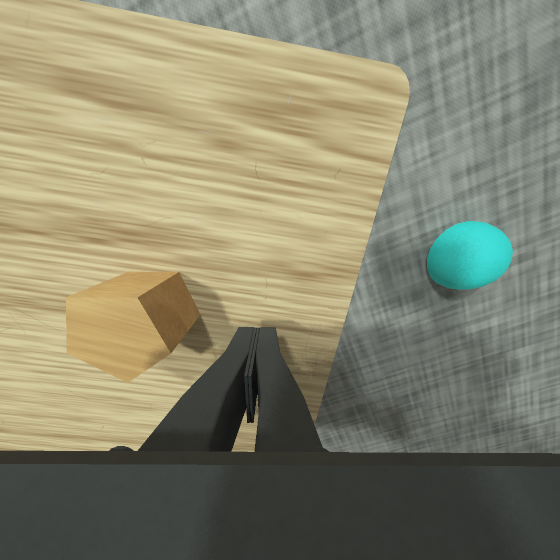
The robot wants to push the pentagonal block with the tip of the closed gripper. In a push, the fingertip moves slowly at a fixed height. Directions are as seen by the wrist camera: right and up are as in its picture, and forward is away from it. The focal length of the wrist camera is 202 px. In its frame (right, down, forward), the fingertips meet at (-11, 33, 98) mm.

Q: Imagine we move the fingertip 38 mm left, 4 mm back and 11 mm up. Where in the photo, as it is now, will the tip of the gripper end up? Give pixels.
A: (175, 325)

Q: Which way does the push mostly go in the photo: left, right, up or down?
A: left

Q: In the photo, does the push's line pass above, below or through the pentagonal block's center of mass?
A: Through it

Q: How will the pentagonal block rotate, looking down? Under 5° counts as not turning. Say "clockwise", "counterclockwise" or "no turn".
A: no turn

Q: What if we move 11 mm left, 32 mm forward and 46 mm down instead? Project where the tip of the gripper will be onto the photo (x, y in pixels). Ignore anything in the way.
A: (245, 401)

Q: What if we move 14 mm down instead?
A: (257, 376)
